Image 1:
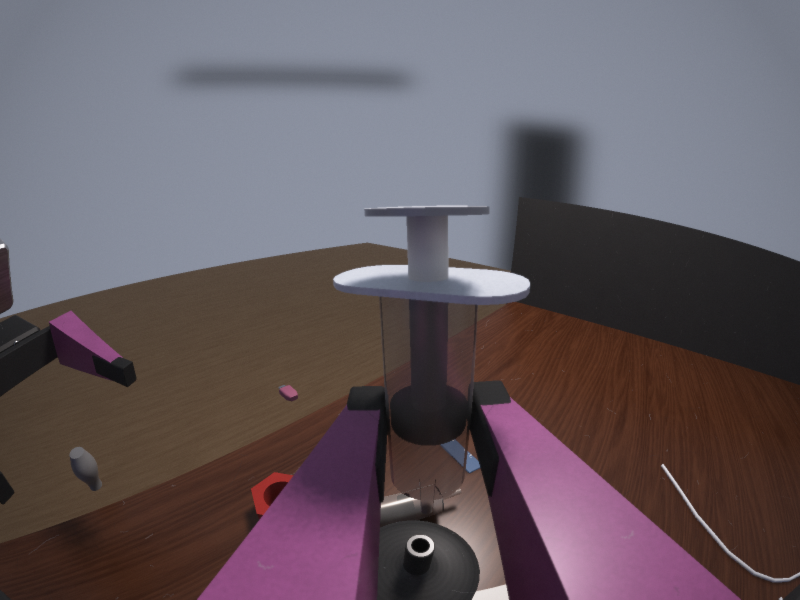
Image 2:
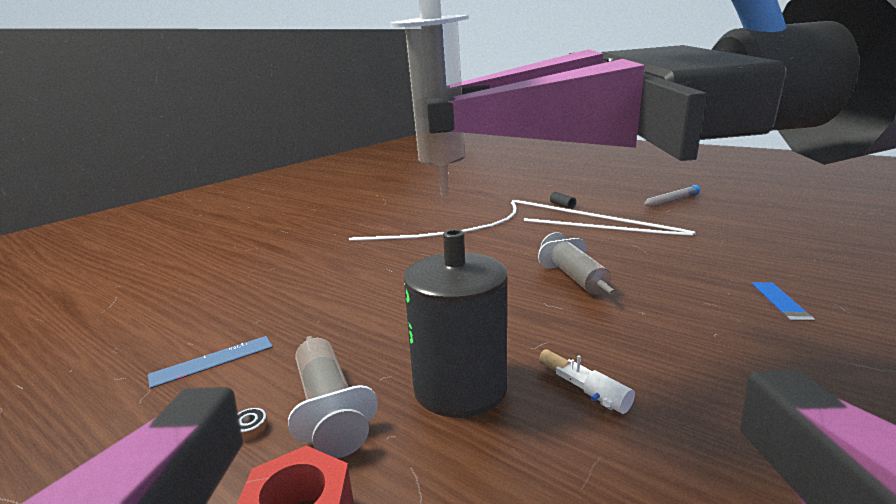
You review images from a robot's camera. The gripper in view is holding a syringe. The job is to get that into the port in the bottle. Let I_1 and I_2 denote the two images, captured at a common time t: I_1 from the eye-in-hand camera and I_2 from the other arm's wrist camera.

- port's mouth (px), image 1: [420, 545]
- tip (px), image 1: [426, 509]
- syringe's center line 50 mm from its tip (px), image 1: [428, 381]
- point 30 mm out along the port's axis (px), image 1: [429, 497]
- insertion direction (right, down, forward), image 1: [-0.05, 0.95, 0.31]
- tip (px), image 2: [445, 195]
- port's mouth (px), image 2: [453, 232]
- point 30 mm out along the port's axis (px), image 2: [451, 171]
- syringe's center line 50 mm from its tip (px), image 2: [436, 84]
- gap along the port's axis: 18.8 mm
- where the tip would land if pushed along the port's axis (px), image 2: [446, 232]
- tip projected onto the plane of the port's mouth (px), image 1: [421, 538]
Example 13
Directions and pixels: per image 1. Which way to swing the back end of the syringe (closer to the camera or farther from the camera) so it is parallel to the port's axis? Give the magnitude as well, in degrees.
closer, 0.9°
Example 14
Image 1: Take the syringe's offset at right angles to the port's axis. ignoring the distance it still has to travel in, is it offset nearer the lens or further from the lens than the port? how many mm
further from the lens, 3.3 mm
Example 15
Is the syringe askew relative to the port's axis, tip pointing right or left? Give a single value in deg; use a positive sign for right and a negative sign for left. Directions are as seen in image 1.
5.0
